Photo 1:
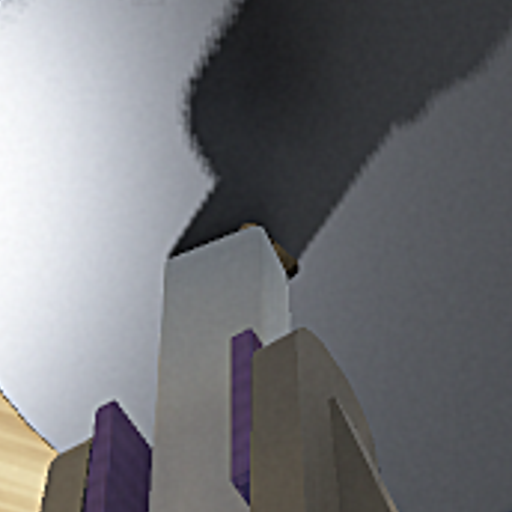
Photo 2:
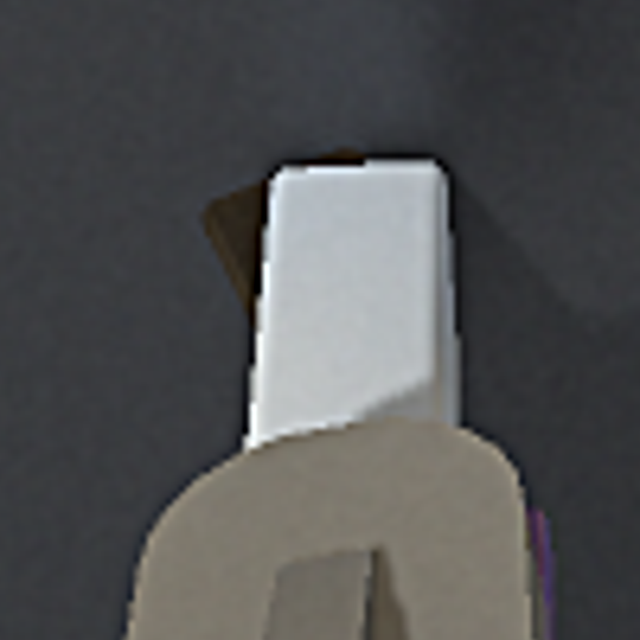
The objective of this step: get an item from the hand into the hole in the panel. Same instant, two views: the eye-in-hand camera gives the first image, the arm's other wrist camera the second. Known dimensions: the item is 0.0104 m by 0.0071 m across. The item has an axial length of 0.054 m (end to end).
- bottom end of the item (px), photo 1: (226, 272)
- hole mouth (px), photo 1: (237, 277)
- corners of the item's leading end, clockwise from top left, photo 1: (161, 262), (260, 222), (290, 282), (192, 320)
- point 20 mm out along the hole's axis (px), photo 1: (238, 389)
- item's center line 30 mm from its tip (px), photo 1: (225, 450)
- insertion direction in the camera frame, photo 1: [0.01, -0.41, 0.91]
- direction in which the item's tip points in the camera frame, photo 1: [0.01, -0.41, 0.91]
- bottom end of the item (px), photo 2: (365, 281)
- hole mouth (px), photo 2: (330, 283)
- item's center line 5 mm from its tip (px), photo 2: (361, 349)
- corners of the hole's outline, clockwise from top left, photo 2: (192, 208), (359, 140), (467, 357), (302, 423)
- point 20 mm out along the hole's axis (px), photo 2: (312, 580)
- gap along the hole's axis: 0.9 mm
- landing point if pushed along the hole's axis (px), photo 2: (365, 269)
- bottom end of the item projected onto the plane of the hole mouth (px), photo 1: (226, 267)
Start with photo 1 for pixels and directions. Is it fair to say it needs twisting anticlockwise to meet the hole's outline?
Yes
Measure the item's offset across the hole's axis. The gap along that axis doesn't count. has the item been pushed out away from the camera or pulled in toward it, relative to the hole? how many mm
pulled in toward the camera, 1.1 mm
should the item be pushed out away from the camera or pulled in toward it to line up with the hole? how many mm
pushed out away from the camera, 1.1 mm
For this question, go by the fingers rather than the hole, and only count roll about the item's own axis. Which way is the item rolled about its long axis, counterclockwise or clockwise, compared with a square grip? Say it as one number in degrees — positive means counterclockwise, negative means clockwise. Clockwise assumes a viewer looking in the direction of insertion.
-7.6
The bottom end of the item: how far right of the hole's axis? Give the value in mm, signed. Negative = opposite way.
-1.1
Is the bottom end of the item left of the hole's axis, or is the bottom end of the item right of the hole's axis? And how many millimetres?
left, 1.1 mm
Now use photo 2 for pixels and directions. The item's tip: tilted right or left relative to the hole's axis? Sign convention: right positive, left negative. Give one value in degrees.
0.0
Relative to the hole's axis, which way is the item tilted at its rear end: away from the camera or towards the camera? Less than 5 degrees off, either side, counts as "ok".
ok
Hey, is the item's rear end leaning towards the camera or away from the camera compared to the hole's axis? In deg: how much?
0.0 degrees
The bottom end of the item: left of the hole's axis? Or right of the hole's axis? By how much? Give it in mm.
right, 1.4 mm
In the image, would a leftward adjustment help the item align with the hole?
Yes
